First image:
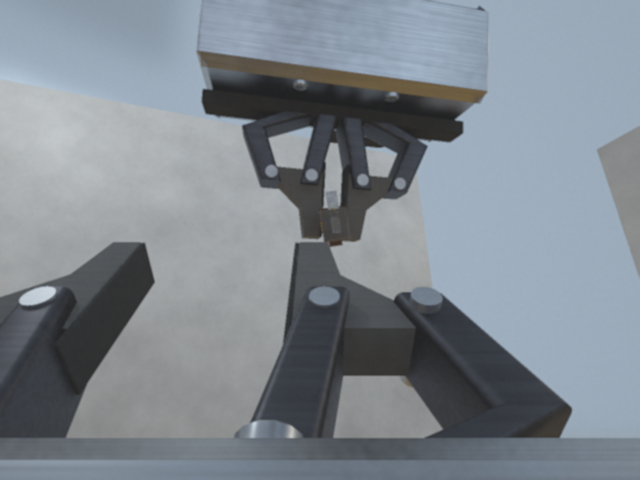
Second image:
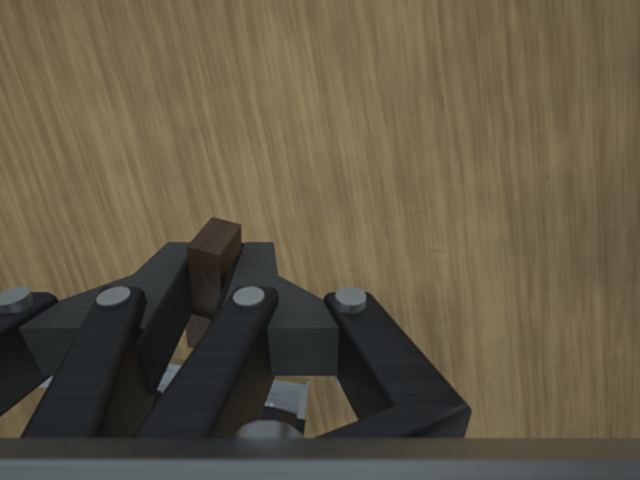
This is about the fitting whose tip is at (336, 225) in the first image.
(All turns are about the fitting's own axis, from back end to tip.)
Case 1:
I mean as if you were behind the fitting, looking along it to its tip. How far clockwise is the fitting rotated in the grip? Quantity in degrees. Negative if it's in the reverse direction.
13

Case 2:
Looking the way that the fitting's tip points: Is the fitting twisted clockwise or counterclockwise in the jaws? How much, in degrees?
Clockwise, 13 deg

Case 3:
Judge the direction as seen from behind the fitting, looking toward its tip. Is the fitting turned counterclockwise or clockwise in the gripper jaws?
Clockwise

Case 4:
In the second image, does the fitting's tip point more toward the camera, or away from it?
Away

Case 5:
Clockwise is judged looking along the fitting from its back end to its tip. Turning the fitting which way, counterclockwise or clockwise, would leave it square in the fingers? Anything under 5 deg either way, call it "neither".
Counterclockwise
